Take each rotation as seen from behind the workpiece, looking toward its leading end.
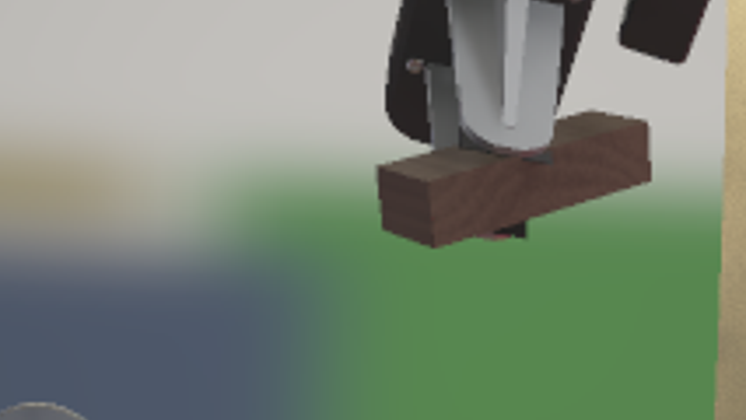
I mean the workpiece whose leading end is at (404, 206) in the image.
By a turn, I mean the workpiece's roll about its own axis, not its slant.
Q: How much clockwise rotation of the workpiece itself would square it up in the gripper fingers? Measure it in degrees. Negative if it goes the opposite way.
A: -29
